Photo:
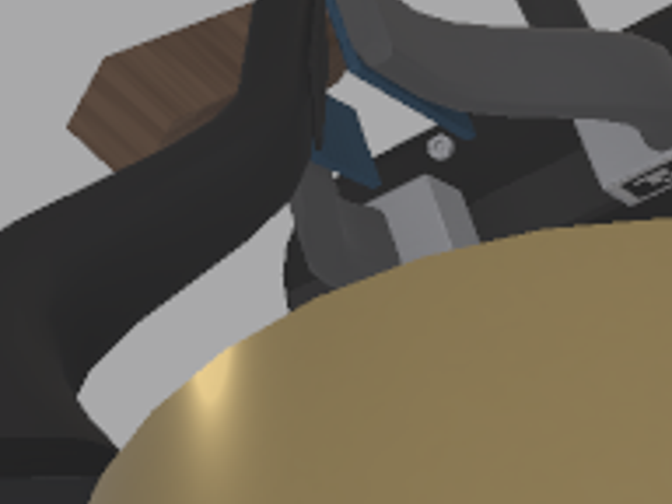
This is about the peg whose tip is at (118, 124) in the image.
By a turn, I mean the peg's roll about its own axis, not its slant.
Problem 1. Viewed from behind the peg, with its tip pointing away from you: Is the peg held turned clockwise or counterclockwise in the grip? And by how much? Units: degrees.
24 degrees clockwise
